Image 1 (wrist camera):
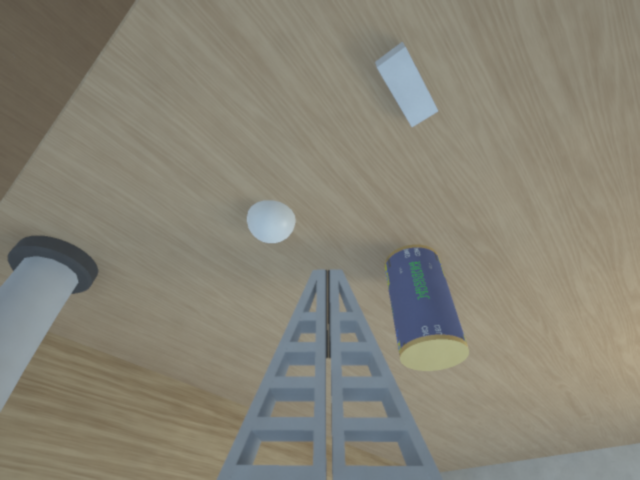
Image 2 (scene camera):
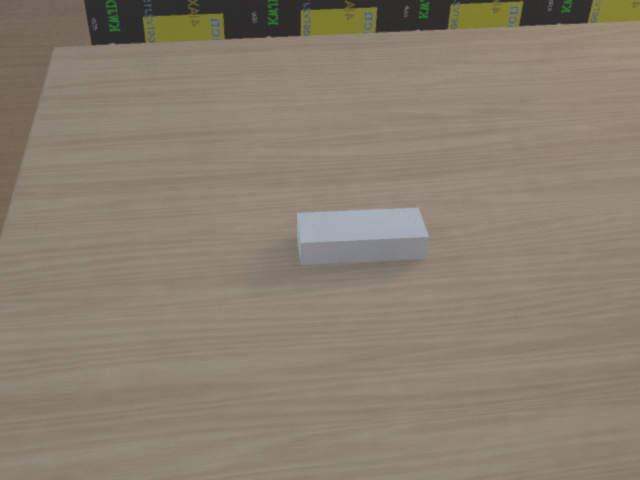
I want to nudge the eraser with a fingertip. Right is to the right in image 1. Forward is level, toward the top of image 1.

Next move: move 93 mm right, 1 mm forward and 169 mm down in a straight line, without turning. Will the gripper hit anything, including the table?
No
